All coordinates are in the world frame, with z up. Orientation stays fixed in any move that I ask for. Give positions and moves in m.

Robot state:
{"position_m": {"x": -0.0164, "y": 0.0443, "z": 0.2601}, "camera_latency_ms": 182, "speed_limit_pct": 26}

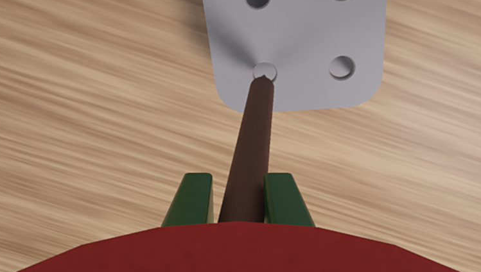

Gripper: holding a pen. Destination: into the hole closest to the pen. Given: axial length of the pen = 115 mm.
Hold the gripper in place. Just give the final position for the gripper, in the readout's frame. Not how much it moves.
{"x": -0.0164, "y": 0.0443, "z": 0.2601}
